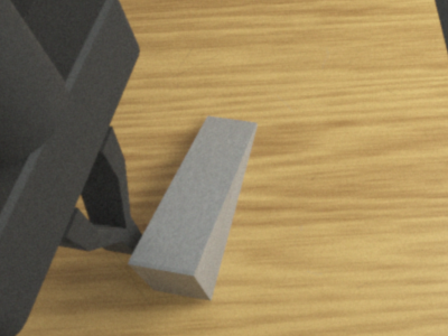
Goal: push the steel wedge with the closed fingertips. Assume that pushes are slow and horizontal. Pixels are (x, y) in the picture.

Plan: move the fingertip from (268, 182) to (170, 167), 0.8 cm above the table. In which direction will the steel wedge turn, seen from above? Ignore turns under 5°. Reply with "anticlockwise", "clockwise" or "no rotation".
anticlockwise

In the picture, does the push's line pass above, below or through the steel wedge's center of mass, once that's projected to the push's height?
Above it

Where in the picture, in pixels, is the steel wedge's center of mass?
(196, 216)

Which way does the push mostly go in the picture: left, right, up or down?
left
